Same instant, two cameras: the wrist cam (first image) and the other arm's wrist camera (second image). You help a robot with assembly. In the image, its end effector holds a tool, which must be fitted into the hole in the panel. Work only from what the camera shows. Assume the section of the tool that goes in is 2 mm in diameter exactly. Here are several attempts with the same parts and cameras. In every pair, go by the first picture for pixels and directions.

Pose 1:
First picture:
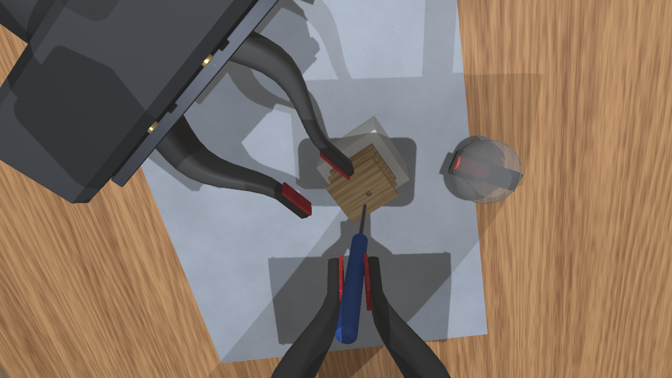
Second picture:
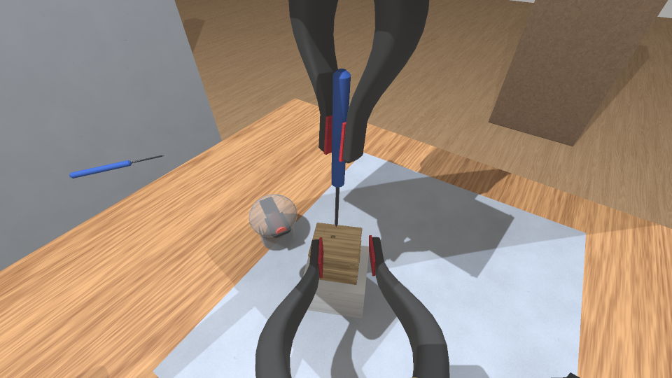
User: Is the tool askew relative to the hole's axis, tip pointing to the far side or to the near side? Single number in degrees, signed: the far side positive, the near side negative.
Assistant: 0
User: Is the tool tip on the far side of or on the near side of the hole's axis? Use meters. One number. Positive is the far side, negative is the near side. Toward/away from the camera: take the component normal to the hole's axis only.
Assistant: 0.0012

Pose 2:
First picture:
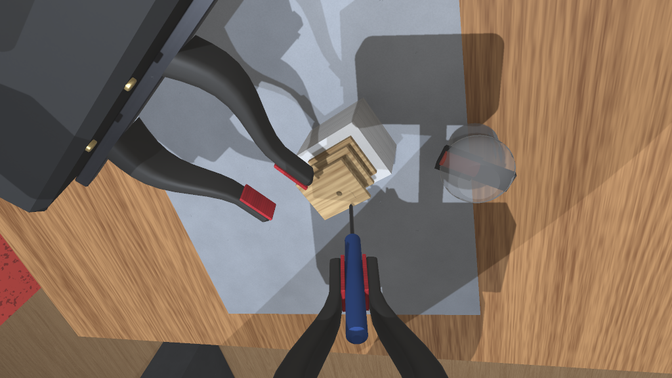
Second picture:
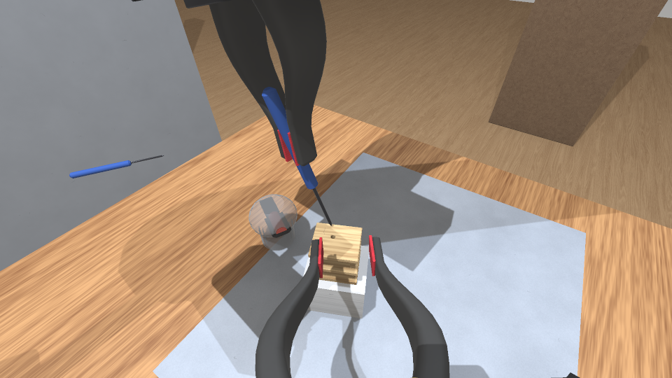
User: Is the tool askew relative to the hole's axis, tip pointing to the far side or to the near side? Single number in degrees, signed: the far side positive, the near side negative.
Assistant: 13
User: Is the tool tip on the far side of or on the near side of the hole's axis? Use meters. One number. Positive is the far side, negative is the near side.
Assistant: 0.0029

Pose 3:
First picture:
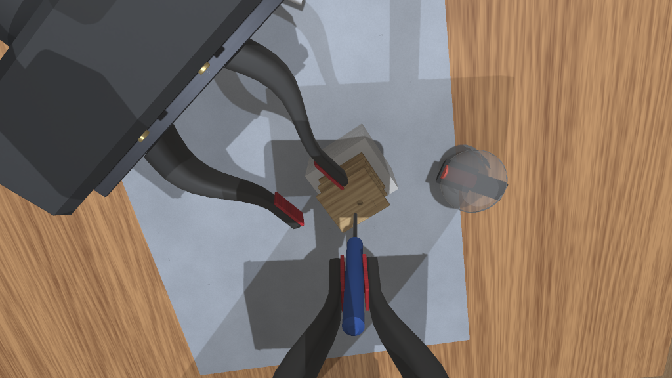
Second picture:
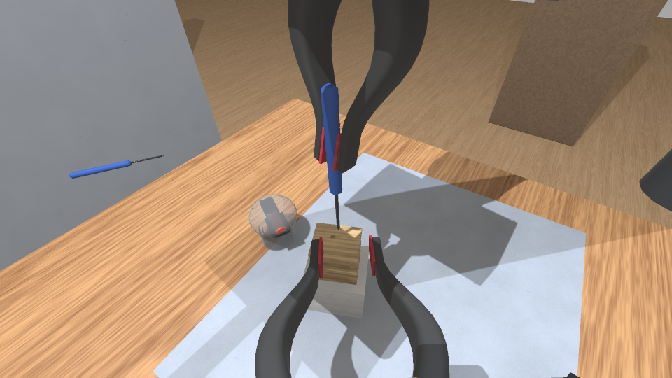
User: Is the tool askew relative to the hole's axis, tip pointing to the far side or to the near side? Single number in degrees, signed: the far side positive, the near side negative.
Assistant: 5
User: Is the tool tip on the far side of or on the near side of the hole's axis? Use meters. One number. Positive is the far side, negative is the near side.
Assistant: 0.0023
